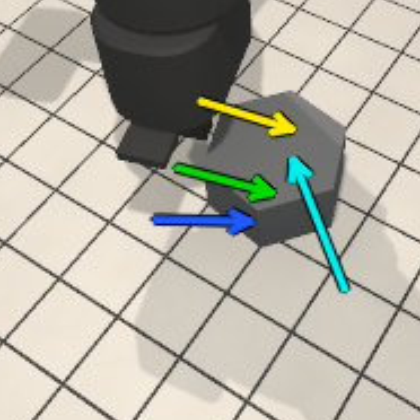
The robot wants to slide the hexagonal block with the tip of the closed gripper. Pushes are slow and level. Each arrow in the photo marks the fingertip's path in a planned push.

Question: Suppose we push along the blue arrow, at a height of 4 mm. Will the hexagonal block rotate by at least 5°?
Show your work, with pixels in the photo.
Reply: The push goes from (155, 219) to (249, 221).
In the photo, it goes mostly right.
The center of mass is at (276, 166). Projected to the push's height, it's at (277, 180).
The push's line passes below the center of mass.
Pushing right, below the center of mass, turns it counterclockwise.
Answer: Yes.
